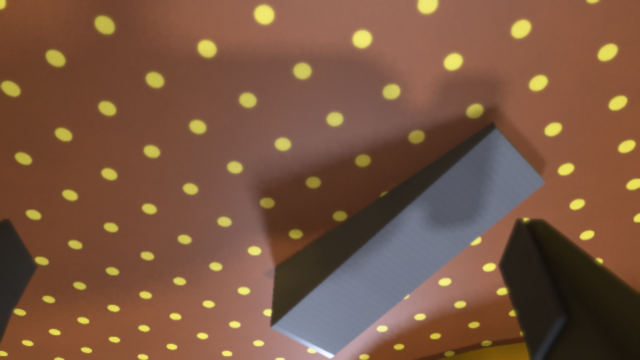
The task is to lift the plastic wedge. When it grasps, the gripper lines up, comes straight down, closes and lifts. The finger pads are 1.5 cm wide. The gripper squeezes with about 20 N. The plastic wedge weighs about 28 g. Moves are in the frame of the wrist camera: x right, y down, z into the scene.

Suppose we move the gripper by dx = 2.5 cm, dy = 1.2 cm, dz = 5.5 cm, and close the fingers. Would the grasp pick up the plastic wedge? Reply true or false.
true

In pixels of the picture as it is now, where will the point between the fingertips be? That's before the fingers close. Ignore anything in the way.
(364, 257)

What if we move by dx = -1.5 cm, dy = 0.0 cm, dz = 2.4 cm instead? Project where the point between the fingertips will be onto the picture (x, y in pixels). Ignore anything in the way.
(218, 230)

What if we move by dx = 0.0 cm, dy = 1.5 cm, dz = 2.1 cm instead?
(276, 290)

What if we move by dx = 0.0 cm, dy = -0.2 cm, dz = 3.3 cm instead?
(280, 221)

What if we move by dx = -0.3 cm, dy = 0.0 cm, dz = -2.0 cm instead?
(231, 256)

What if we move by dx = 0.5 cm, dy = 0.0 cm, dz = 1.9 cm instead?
(293, 232)
